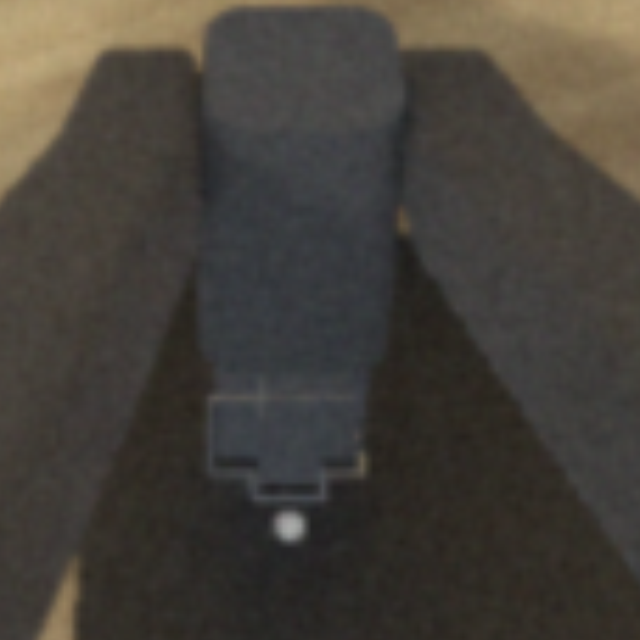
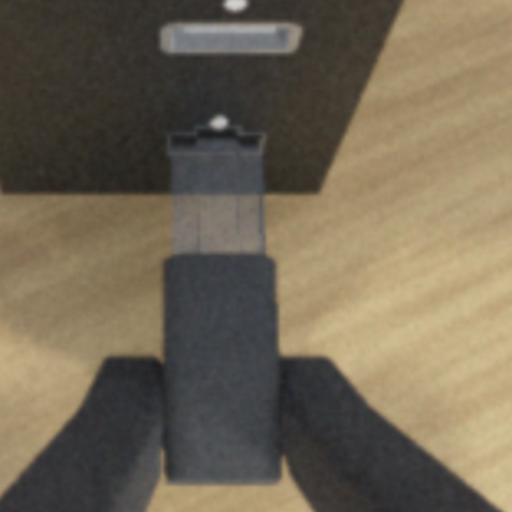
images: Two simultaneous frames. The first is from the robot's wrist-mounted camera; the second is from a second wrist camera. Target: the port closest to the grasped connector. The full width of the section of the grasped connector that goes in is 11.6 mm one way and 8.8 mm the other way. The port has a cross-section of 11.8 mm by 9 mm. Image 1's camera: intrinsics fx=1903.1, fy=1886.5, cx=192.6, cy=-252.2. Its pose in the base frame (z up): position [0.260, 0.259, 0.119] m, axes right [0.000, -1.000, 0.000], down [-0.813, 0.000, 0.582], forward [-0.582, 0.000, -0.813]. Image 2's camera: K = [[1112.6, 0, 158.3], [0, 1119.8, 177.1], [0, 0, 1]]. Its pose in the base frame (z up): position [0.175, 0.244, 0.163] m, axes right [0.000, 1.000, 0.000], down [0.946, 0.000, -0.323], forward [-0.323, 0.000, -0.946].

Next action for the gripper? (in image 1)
It's lined up and straight, so slide it straight in.
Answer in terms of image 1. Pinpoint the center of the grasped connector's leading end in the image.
(286, 425)
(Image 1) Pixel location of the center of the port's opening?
(285, 434)
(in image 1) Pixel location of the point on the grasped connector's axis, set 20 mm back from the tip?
(293, 267)
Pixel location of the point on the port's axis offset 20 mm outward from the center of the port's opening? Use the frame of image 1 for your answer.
(293, 277)
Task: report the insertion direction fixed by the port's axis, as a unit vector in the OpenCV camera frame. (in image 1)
[0.00, 0.81, 0.58]
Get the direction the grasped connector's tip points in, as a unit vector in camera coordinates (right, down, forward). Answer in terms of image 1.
[0.00, 0.81, 0.59]
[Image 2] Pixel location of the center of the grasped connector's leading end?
(215, 153)
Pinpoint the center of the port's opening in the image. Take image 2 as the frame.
(215, 144)
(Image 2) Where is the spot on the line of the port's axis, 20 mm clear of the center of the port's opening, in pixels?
(218, 293)
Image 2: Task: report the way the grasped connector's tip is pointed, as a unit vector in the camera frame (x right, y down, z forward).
[0.00, -0.95, 0.33]
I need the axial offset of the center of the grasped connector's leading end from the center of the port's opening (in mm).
1.3 mm
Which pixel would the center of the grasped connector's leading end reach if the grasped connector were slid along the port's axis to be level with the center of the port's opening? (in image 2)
(215, 144)
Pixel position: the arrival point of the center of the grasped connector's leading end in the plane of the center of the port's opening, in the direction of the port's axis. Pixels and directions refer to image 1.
(285, 435)
